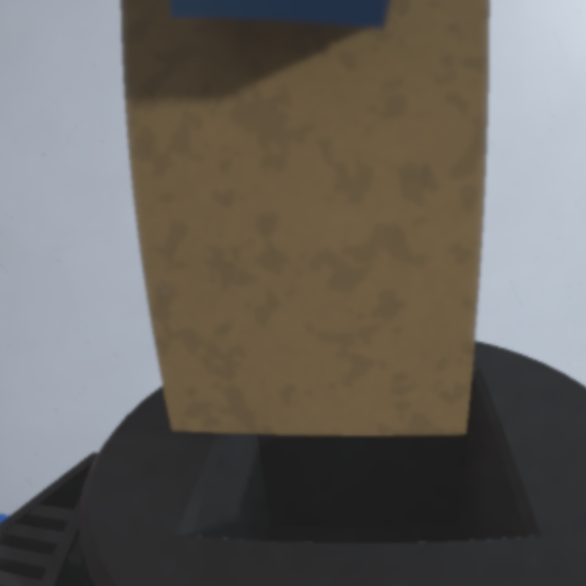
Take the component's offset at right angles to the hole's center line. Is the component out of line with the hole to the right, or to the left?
left

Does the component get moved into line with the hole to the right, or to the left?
right

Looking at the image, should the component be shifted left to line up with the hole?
No
